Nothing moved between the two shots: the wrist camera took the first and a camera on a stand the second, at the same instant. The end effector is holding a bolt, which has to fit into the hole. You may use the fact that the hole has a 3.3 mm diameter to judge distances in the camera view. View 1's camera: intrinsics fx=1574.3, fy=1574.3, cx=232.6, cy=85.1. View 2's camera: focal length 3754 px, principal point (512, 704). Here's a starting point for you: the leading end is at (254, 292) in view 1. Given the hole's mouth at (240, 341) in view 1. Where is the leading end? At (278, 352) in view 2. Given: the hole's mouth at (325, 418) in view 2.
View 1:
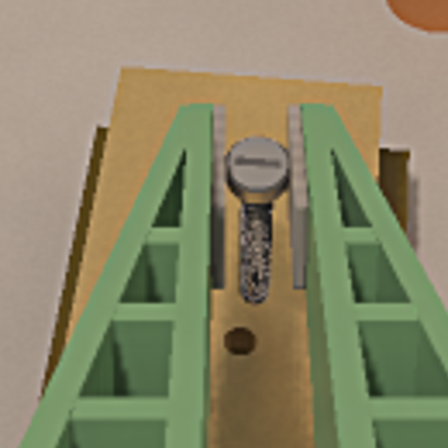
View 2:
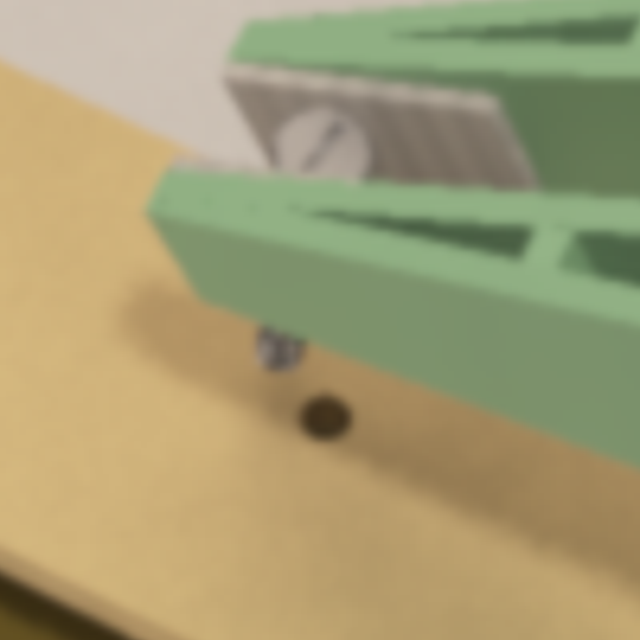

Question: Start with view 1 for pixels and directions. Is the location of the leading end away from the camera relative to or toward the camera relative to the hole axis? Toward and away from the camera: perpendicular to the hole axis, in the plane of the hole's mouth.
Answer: Away
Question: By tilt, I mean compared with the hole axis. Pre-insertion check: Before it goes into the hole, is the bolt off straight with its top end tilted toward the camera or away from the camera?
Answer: Its top end is tilted 9° toward the camera.
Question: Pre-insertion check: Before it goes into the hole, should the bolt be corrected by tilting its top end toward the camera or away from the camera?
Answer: Its top end should be tilted 9° away from the camera.
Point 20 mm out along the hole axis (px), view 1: (242, 215)
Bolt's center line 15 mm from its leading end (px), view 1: (256, 218)
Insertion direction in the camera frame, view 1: [-0.01, 0.68, 0.73]
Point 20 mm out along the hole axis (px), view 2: (314, 241)
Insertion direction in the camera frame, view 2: [-0.01, 0.43, 0.90]
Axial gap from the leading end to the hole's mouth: 3 mm
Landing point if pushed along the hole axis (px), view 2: (280, 379)
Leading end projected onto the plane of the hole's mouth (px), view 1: (254, 310)
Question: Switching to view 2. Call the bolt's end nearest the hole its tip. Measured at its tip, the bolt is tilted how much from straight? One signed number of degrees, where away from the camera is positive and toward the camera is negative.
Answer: +5°
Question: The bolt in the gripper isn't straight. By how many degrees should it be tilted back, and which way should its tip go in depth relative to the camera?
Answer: 5°, tip toward the camera
